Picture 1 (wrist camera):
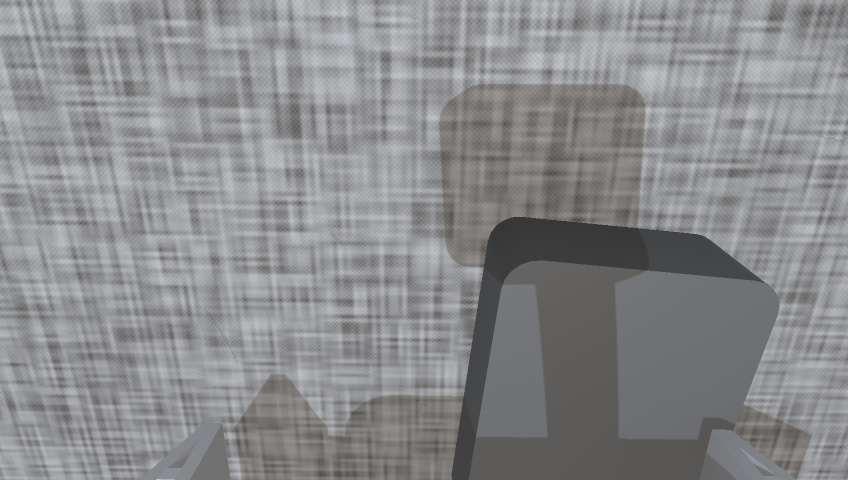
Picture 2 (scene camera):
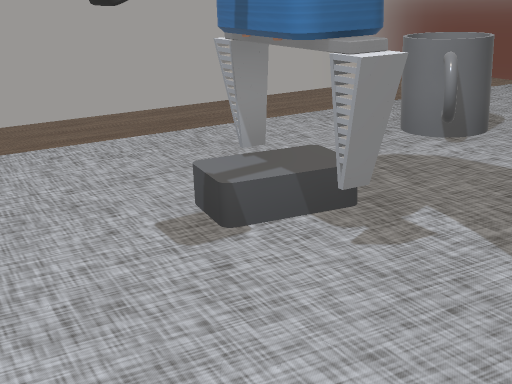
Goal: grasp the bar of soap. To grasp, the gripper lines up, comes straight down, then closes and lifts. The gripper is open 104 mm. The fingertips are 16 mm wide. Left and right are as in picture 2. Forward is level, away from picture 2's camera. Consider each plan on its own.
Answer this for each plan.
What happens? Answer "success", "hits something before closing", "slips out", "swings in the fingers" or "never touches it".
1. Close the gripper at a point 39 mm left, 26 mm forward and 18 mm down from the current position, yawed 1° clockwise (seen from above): success
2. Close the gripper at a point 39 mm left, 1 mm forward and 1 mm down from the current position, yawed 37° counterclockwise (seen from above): never touches it
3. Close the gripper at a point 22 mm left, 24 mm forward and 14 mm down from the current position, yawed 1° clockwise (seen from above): success
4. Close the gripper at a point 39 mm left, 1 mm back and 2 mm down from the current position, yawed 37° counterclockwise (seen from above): never touches it
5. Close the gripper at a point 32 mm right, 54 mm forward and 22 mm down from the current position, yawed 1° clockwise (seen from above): slips out
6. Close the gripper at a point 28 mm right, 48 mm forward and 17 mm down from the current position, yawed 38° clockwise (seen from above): slips out
